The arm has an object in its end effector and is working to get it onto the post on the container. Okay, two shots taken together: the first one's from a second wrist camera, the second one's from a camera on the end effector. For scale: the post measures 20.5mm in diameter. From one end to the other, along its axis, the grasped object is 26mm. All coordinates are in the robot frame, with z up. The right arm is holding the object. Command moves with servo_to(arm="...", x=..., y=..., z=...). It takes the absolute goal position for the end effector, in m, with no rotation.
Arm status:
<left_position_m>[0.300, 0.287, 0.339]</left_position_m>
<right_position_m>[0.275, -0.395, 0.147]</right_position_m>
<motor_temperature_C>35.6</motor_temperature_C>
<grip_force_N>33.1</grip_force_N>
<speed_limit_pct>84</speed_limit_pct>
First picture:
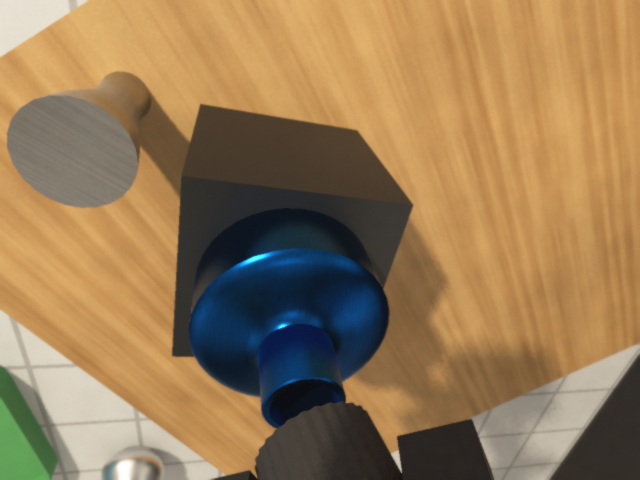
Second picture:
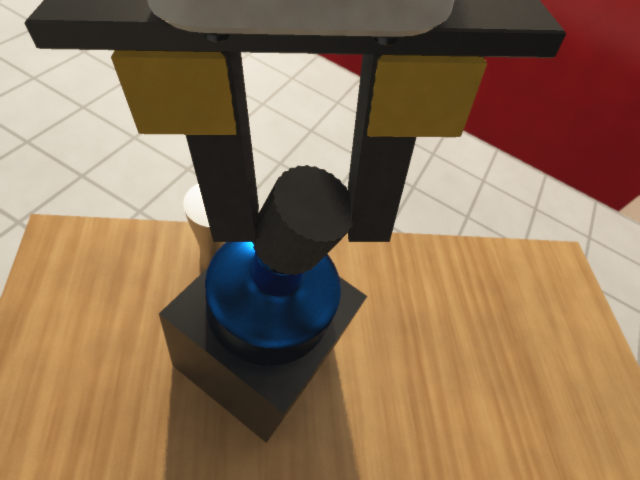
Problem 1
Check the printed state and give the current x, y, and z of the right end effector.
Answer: [0.275, -0.395, 0.147]

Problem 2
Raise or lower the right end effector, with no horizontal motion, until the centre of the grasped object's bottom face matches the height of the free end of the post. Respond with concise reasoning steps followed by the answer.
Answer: Now at [0.275, -0.395, 0.147]
Move by [0.000, 0.000, -0.010]
x: 0.275 + 0.000 = 0.275
y: -0.395 + 0.000 = -0.395
z: 0.147 - 0.010 = 0.137
So: servo_to(arm="right", x=0.275, y=-0.395, z=0.137)
